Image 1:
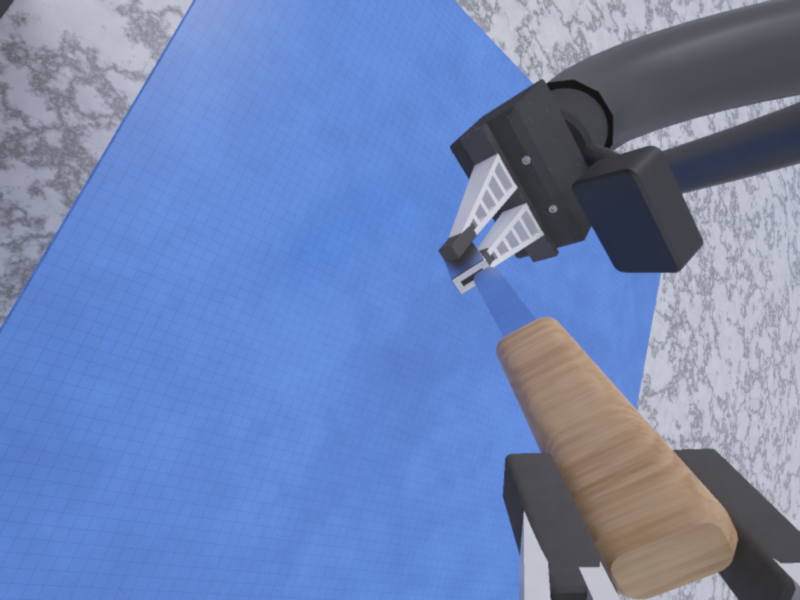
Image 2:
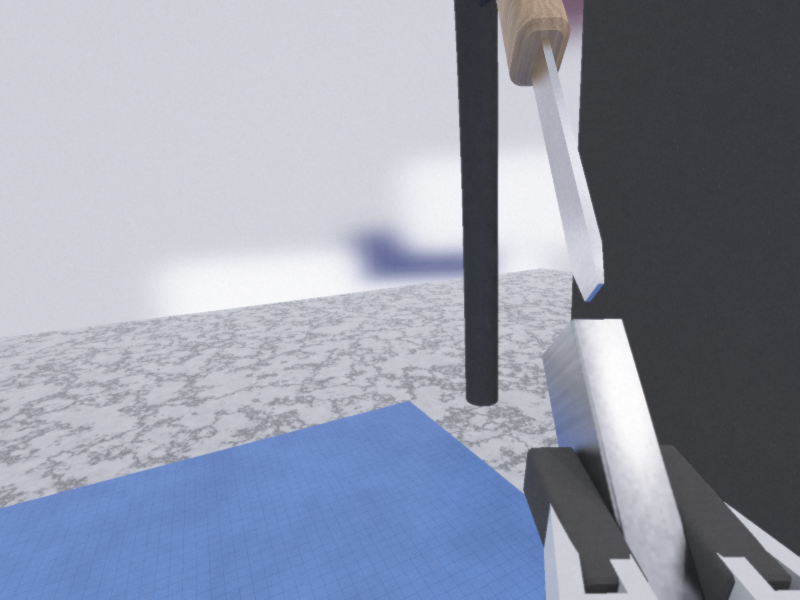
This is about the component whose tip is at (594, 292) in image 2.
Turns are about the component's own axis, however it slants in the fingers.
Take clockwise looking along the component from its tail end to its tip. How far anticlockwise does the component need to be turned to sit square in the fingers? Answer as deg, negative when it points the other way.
-30
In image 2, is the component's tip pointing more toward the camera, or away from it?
Toward
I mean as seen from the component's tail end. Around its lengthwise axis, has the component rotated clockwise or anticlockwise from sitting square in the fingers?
Anticlockwise
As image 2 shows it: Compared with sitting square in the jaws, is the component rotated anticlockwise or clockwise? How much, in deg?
30° clockwise
